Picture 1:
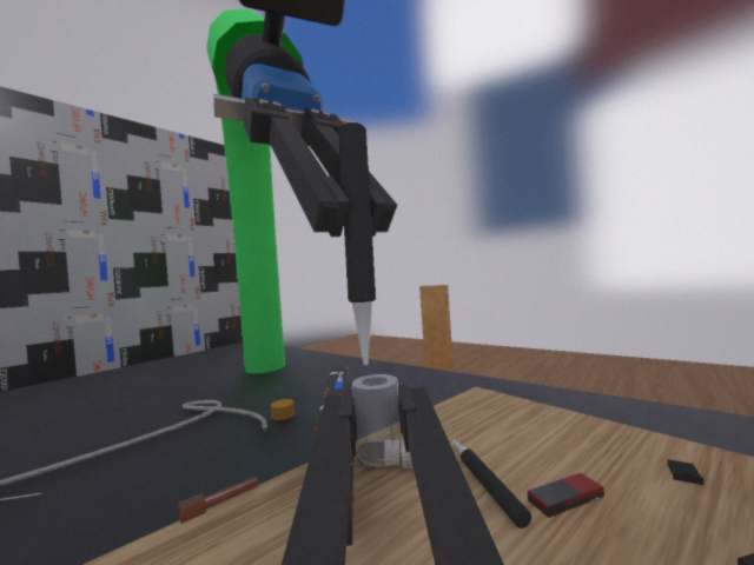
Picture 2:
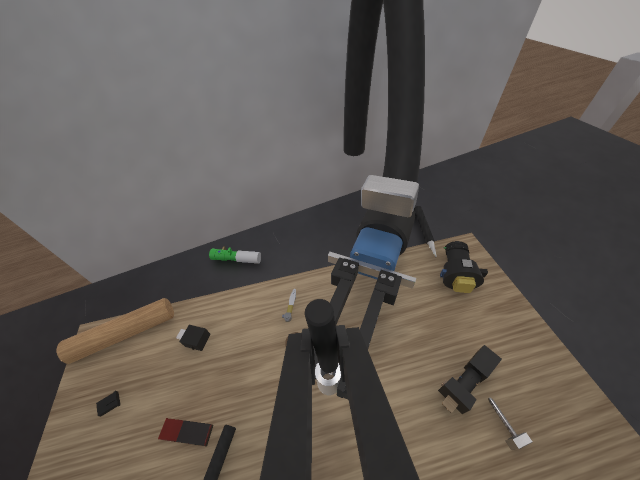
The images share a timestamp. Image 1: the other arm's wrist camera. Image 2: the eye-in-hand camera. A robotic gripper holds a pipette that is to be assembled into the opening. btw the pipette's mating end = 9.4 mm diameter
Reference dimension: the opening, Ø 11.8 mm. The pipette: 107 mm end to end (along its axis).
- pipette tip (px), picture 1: (365,364)
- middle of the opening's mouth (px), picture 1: (374,381)
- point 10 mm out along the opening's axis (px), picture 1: (373,358)
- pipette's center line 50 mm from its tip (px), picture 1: (359,253)
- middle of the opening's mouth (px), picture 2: (328,371)
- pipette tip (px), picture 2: (331,373)
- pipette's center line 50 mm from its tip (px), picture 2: (326,352)
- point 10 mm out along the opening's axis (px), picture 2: (327,367)
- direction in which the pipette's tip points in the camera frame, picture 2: [0.08, 0.63, 0.78]
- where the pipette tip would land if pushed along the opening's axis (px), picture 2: (331,376)
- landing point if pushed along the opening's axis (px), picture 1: (367,380)

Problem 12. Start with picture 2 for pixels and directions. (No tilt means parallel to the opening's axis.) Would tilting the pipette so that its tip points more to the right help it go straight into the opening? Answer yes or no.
no

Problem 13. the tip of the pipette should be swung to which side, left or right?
left

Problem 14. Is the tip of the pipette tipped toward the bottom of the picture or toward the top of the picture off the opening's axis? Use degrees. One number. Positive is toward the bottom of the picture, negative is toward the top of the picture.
-1

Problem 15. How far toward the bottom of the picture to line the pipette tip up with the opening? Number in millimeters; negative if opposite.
-4

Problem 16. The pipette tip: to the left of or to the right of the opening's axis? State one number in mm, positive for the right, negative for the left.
2

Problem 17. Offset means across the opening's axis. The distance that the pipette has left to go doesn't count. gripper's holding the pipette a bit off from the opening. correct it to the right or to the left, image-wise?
to the left

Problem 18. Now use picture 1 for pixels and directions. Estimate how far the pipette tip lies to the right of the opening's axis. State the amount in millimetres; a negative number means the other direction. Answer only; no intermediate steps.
-3
